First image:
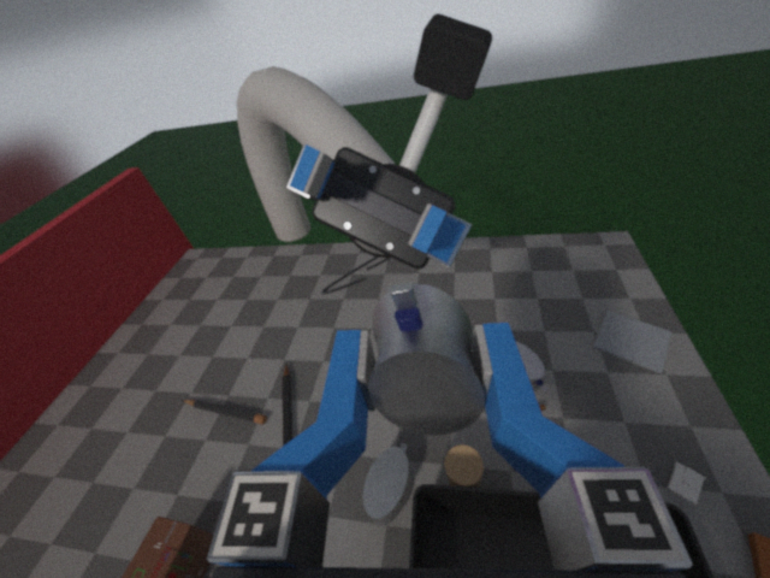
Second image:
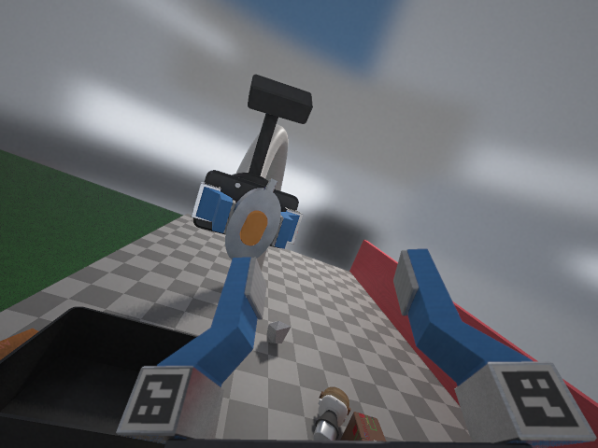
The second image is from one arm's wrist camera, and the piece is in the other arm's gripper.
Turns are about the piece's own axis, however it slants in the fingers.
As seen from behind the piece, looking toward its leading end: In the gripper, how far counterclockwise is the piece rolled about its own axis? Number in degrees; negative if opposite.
8
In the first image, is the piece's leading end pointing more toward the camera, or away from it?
away
